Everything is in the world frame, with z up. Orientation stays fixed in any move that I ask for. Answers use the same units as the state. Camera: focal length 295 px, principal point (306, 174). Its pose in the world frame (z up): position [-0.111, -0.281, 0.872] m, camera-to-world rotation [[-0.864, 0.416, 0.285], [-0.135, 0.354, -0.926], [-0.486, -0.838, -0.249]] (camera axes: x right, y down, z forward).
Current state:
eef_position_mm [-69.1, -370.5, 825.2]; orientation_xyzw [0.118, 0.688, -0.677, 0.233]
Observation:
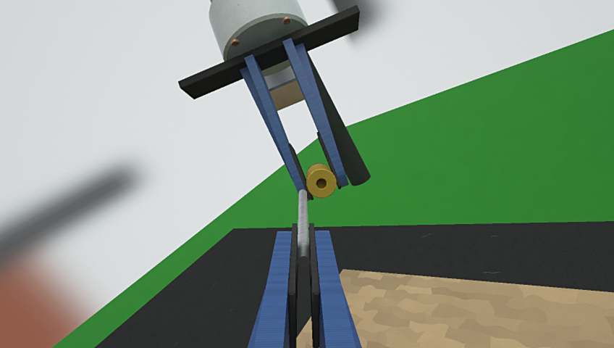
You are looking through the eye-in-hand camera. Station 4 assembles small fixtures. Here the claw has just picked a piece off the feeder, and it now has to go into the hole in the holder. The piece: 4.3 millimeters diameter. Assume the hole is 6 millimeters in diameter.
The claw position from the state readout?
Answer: [-69.1, -370.5, 825.2]
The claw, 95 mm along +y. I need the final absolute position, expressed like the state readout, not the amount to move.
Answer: [-69.1, -275.5, 825.2]
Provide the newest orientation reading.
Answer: [0.118, 0.688, -0.677, 0.233]
